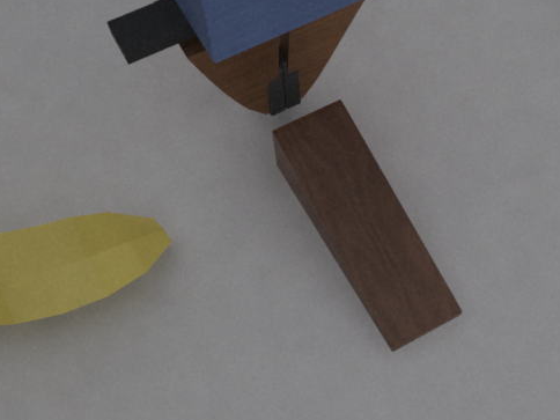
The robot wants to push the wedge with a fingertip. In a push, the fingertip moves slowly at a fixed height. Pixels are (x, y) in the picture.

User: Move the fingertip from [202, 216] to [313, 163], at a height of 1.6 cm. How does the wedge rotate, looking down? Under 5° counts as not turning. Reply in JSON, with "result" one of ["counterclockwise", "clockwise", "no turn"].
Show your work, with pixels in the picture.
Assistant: In the picture, it goes mostly right.
The center of mass is at [349, 202]. Projected to the push's height, it's at [350, 191].
The push's line passes above the center of mass.
Pushing right, above the center of mass, turns it clockwise.
Answer: {"result": "clockwise"}
